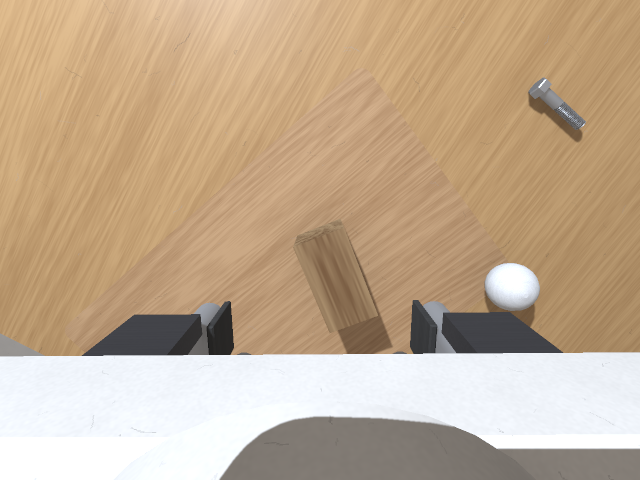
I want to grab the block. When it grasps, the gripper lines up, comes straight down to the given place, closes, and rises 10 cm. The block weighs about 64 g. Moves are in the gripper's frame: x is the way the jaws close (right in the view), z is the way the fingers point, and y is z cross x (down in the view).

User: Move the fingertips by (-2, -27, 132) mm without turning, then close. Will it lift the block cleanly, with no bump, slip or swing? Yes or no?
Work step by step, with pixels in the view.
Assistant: Open fingertips: (273, 211) and (362, 210)
Their height above the table: 12 mm
Way in: clear.
The fingers overlap it by 29 mm from their tips.
They meet a corner or a slope.
That's too steep for friction to hold.
Answer: No

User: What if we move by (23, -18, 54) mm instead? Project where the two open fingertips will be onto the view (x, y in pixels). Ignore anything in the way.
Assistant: (301, 244) and (428, 244)

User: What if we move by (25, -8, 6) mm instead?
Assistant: (298, 297) and (470, 296)

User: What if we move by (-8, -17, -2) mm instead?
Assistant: (208, 285) and (393, 283)

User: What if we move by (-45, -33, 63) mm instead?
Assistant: (177, 216) and (300, 215)
